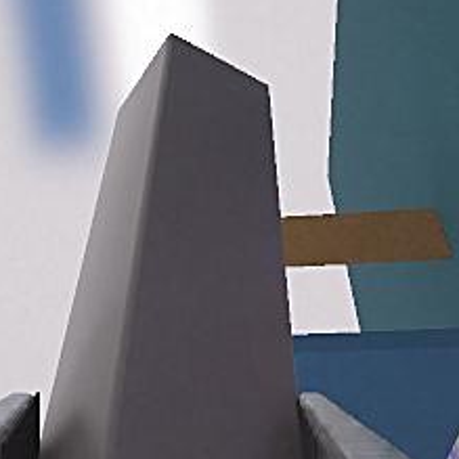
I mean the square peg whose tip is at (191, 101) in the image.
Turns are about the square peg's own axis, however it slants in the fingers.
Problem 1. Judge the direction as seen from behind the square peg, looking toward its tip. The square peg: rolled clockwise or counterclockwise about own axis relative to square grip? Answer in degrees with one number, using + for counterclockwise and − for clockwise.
-30.8
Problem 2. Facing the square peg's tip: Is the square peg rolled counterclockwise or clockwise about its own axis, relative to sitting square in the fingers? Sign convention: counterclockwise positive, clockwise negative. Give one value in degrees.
30.8
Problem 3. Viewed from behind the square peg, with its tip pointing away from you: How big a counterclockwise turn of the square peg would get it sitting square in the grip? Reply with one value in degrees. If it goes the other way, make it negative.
30.8
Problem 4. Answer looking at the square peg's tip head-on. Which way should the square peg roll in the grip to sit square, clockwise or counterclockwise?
clockwise
